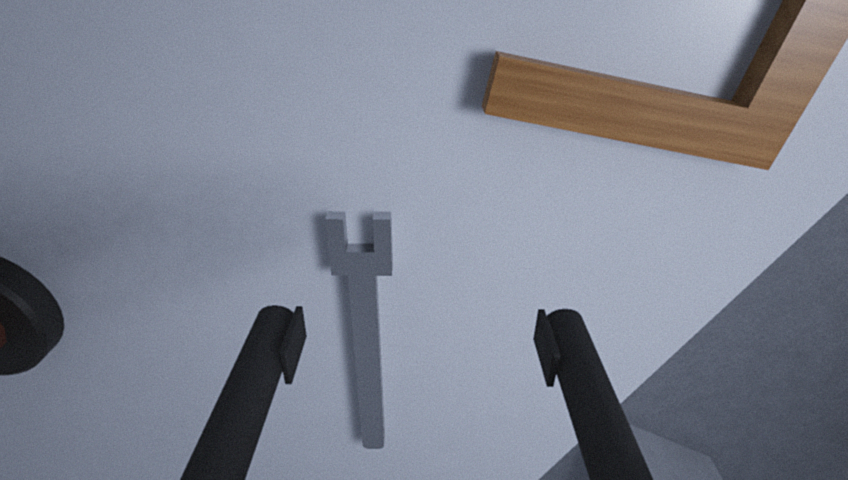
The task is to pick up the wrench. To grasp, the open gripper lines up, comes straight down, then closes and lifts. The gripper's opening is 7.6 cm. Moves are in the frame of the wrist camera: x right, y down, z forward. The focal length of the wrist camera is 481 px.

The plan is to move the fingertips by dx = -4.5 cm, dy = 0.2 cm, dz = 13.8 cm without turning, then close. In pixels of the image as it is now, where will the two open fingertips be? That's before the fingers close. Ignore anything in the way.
(288, 286) and (411, 288)

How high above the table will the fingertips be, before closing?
0.6 cm

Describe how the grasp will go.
It's held firmly, and lifts cleanly.
